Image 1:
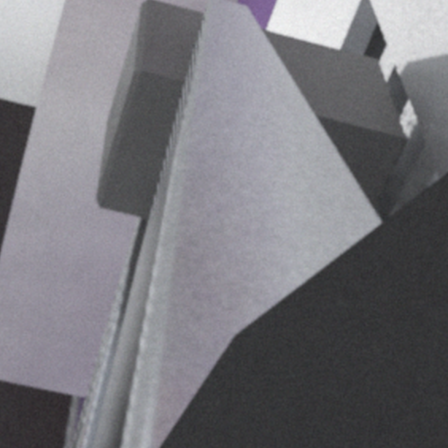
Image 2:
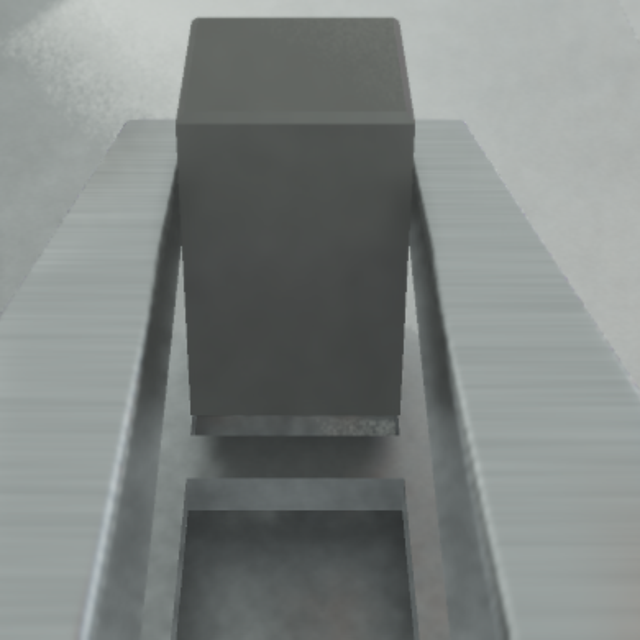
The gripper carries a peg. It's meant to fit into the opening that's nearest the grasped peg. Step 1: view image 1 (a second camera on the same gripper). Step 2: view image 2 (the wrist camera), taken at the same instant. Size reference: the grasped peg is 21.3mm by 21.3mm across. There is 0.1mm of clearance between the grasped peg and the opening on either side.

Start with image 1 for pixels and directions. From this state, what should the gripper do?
It's lined up and straight, so push it straight in.

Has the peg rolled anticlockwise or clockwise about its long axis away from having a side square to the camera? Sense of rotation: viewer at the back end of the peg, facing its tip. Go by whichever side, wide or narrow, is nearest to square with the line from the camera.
clockwise

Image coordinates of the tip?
(366, 160)

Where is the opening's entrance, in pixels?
(379, 164)

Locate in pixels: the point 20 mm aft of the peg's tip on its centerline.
(230, 126)

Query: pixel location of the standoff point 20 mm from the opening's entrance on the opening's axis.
(243, 129)

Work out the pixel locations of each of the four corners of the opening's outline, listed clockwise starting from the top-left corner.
(394, 63), (425, 143), (362, 270), (341, 180)

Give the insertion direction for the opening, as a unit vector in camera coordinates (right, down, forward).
[0.96, 0.24, 0.14]

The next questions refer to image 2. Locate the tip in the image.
(295, 353)

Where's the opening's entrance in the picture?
(295, 367)

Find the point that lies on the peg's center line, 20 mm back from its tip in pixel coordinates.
(295, 200)

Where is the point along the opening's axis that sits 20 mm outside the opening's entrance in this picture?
(295, 215)

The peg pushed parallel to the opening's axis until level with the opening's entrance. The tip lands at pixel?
(295, 367)

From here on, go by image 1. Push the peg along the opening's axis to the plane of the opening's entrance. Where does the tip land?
(379, 163)
